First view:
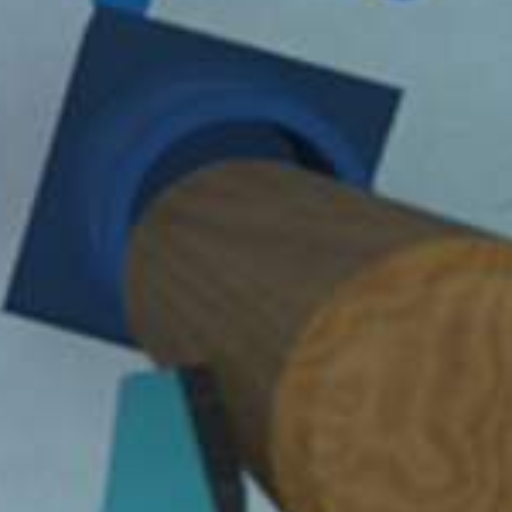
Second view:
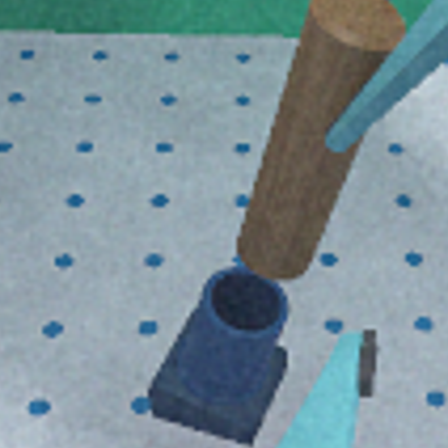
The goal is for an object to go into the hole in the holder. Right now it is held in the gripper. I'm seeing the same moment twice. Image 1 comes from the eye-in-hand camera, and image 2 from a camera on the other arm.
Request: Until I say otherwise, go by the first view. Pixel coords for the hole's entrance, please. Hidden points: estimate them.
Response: [239, 228]
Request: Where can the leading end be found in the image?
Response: [241, 278]
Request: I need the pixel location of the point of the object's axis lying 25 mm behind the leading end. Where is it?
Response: [288, 310]
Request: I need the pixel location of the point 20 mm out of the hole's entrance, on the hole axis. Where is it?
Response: [261, 247]
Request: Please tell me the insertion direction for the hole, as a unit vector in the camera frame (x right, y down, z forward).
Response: [0.12, -0.19, 0.98]
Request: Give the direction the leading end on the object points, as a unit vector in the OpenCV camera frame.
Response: [0.07, -0.18, 0.98]
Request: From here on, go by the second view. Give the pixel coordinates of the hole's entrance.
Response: [246, 301]
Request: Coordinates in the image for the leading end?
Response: [272, 255]
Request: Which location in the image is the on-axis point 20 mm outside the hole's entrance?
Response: [260, 264]
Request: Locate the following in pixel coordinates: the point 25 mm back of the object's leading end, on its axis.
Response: [293, 197]
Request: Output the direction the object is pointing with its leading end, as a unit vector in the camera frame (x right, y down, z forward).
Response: [-0.30, 0.57, 0.76]
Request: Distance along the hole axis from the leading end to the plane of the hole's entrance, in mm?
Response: 28.9 mm
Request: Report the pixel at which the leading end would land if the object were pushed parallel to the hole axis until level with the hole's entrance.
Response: [251, 309]
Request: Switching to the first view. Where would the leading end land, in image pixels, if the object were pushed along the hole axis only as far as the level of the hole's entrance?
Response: [211, 247]
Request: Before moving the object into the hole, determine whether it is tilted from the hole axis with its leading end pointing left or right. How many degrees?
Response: 3° left
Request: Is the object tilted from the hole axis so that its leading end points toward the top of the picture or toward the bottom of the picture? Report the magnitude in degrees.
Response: 0°
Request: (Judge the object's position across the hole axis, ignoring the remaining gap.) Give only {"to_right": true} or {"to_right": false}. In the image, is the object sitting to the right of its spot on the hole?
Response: {"to_right": false}
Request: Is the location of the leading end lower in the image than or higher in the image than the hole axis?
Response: lower
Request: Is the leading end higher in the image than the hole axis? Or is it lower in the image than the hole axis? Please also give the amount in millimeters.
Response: 2.1 mm lower
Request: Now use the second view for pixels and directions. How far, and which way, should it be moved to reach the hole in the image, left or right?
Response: 2.5 mm left
